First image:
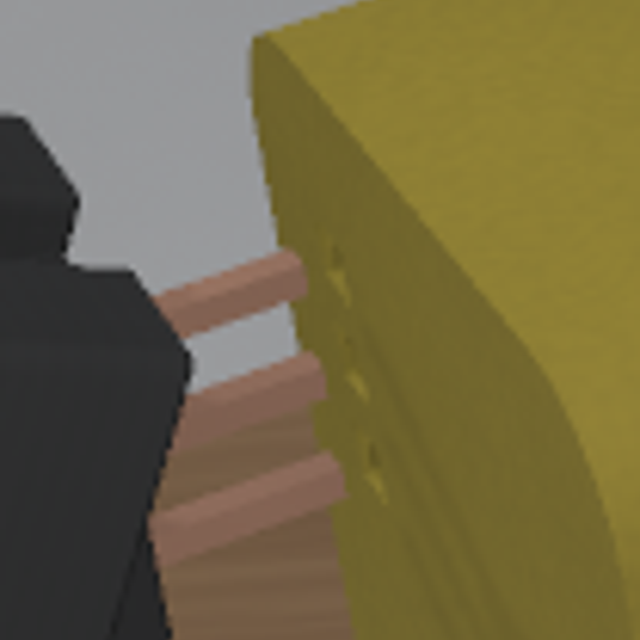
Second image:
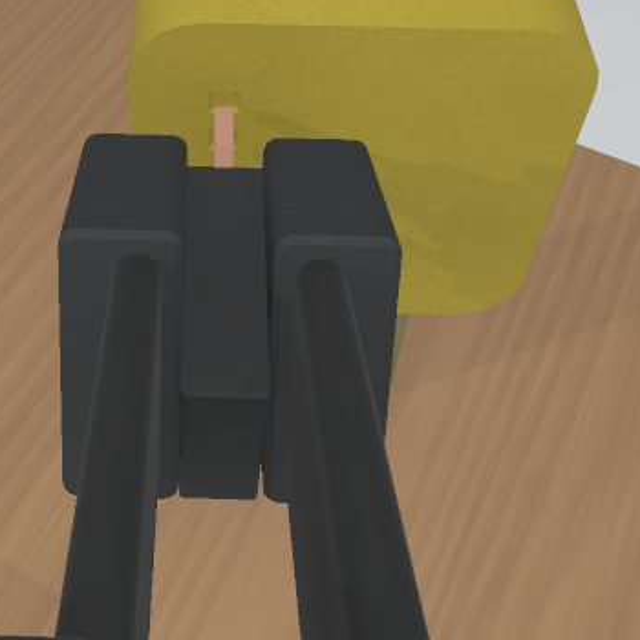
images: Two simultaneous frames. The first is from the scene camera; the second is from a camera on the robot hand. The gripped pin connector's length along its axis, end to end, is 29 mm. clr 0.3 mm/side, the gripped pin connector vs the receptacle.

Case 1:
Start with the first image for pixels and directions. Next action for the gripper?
It's lined up and straight, so slide it straight in.
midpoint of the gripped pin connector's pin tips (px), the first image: (319, 373)
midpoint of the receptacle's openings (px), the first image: (351, 363)
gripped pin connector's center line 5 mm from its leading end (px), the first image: (203, 415)
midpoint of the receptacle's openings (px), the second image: (222, 139)
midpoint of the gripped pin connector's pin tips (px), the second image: (221, 151)
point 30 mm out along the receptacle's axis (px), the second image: (222, 445)
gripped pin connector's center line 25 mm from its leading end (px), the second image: (221, 400)
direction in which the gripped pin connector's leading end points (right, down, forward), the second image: [0.03, -0.71, 0.71]
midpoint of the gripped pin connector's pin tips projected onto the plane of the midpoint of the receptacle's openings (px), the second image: (221, 139)
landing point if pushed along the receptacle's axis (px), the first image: (351, 362)
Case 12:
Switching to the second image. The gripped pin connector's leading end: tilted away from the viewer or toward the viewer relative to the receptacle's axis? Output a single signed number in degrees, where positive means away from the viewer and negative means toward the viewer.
0
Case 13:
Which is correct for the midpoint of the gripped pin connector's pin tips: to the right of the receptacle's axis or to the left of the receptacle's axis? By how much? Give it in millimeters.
left, 0.1 mm
